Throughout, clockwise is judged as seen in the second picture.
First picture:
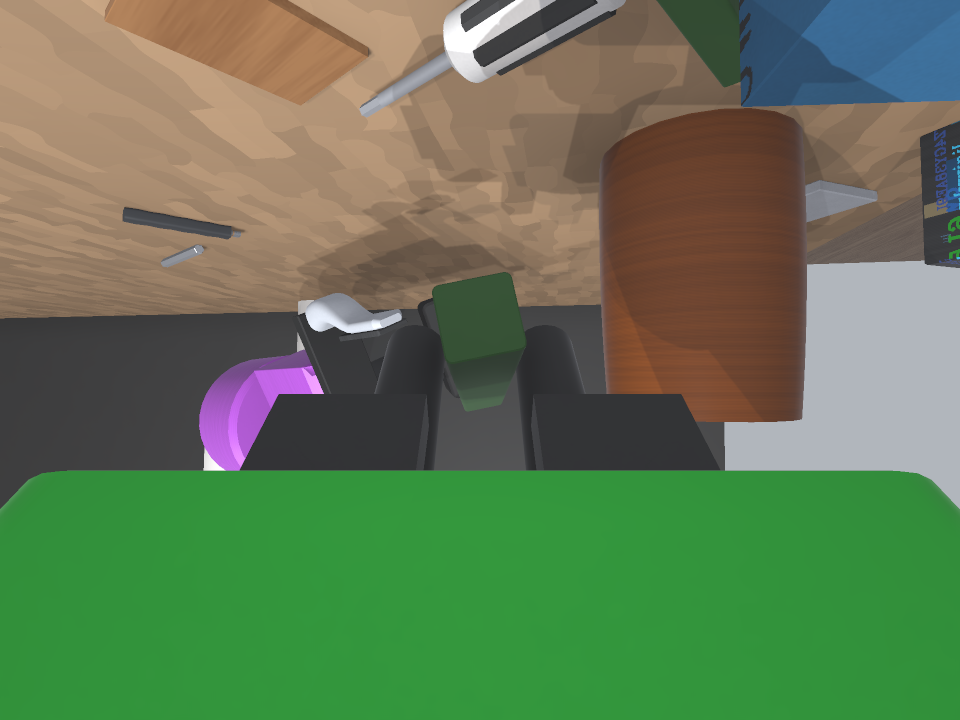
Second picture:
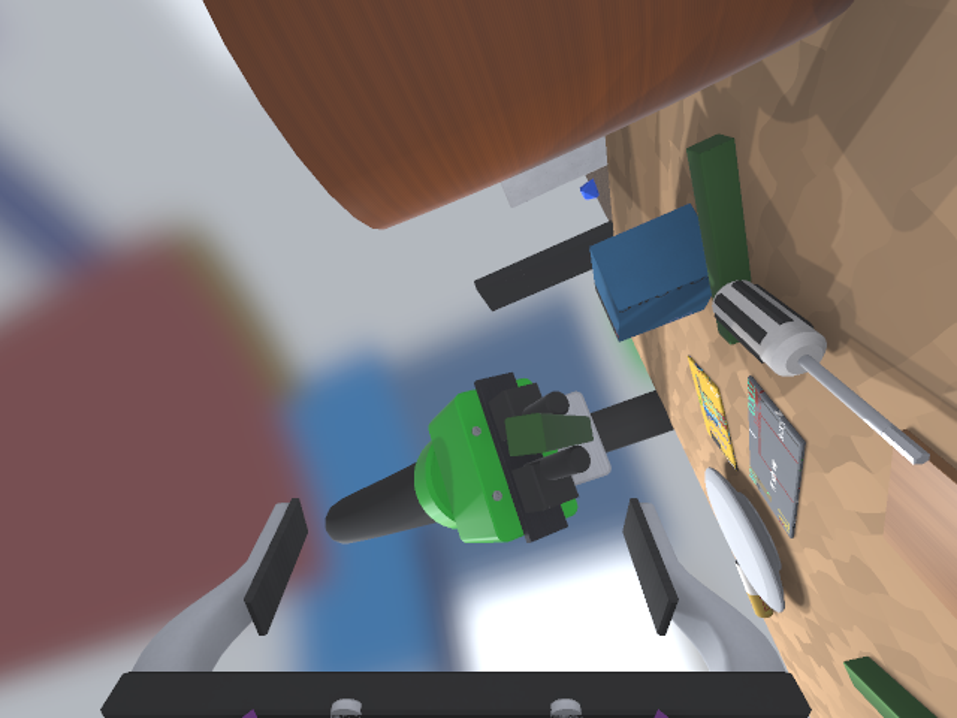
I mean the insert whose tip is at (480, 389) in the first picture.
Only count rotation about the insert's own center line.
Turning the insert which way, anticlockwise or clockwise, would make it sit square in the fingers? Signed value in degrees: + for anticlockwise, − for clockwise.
11.7
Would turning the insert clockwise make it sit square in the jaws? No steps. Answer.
no
